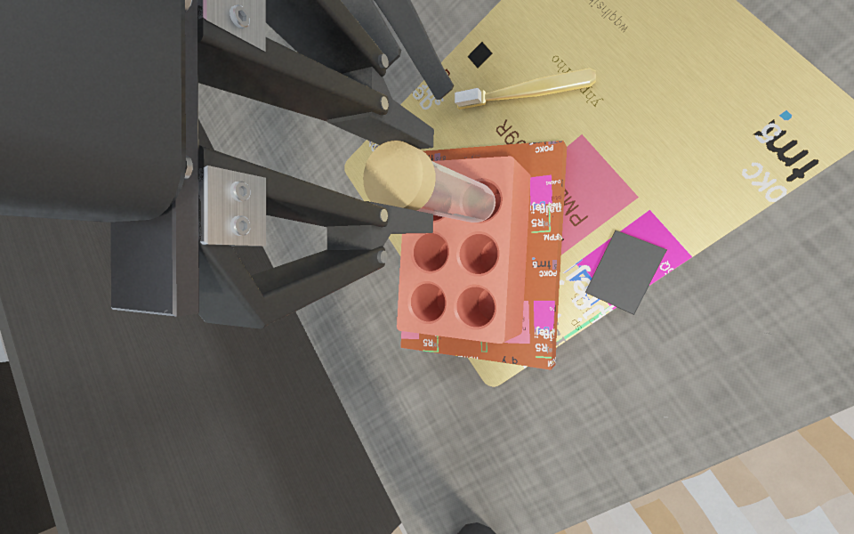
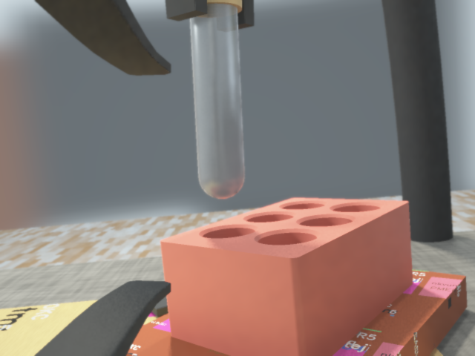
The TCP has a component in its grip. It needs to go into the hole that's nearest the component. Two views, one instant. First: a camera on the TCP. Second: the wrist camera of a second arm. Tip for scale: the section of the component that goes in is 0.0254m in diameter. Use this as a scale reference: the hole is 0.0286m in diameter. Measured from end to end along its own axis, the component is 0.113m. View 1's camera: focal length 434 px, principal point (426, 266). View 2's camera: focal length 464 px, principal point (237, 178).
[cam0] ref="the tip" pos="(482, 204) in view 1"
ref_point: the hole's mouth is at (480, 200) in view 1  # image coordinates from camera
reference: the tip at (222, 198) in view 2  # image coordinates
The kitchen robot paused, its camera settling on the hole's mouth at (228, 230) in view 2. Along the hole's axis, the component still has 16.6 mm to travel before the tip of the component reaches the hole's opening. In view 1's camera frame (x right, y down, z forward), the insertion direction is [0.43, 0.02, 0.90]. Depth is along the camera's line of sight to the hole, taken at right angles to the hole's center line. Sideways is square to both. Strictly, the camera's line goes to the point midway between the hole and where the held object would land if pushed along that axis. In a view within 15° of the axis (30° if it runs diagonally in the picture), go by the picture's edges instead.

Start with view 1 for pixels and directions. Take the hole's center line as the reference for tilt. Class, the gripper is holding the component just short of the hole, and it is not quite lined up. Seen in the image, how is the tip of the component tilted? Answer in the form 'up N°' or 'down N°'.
up 2.9°
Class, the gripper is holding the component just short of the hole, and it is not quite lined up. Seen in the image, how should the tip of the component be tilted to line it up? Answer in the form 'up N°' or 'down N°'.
down 2.9°
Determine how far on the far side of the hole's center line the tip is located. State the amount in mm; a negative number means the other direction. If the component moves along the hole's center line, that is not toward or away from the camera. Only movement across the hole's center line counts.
-8.8
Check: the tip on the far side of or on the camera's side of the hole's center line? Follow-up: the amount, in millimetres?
8.8 mm to the camera's side
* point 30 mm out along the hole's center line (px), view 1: (465, 193)
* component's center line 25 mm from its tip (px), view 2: (220, 152)
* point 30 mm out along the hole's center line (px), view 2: (223, 175)
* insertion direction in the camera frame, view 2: [0.09, 0.99, 0.11]
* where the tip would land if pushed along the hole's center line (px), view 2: (225, 227)
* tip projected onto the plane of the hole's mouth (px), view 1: (489, 208)
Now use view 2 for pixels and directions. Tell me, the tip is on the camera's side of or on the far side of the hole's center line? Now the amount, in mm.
8.9 mm to the far side
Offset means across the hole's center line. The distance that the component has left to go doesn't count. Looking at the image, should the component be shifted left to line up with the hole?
No
